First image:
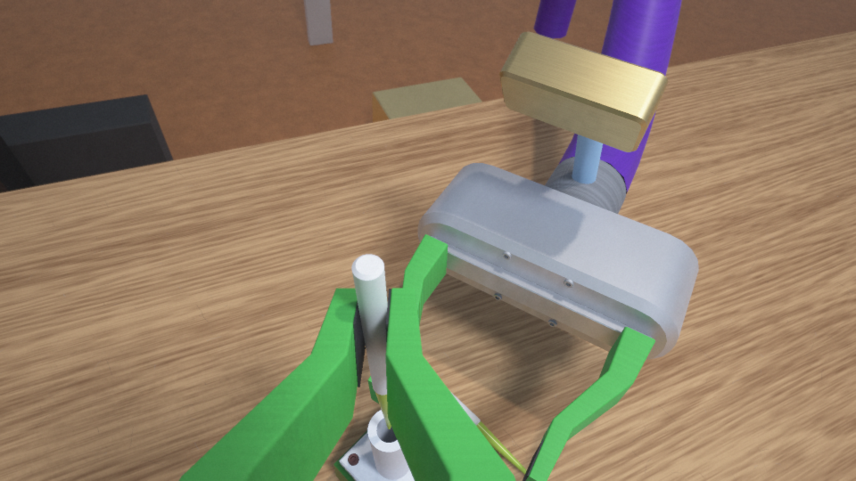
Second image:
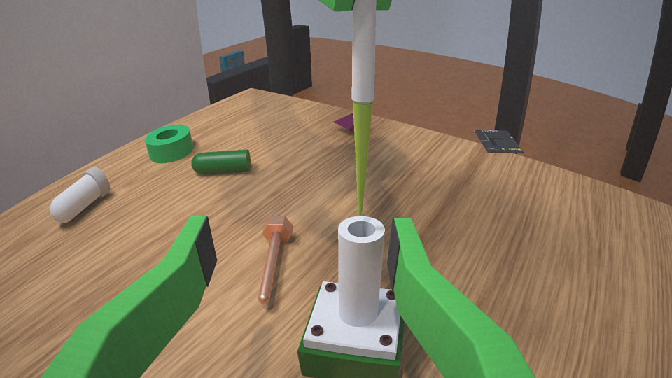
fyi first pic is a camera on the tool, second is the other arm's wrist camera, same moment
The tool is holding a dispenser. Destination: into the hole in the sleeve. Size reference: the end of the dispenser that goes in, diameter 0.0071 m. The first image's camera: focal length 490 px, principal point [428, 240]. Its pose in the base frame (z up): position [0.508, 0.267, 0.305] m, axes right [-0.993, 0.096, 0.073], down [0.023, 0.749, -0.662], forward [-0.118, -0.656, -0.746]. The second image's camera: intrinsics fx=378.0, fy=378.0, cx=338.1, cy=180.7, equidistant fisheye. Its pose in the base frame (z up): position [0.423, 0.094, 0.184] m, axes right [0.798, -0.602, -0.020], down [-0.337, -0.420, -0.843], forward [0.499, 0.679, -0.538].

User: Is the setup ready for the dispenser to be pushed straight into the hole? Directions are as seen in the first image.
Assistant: Yes. It's lined up and straight, so push it straight in.
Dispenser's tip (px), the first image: [389, 427]
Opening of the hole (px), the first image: [389, 429]
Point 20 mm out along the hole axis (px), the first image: [387, 414]
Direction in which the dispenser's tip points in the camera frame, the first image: [-0.02, 0.62, 0.78]
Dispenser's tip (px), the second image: [360, 215]
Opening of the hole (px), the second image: [361, 228]
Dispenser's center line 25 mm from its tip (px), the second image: [361, 159]
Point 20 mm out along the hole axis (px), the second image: [362, 186]
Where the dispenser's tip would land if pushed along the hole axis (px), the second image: [359, 227]
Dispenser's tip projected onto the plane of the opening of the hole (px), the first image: [389, 432]

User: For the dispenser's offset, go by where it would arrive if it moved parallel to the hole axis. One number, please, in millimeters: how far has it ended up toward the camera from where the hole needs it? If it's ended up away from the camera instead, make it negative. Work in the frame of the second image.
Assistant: -0.9 mm

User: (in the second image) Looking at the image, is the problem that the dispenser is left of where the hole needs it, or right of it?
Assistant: It's left of it.

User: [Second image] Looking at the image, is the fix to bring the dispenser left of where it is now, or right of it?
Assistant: The fix is to bring it right.

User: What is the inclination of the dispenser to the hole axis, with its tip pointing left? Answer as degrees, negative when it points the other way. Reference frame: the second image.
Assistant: 0
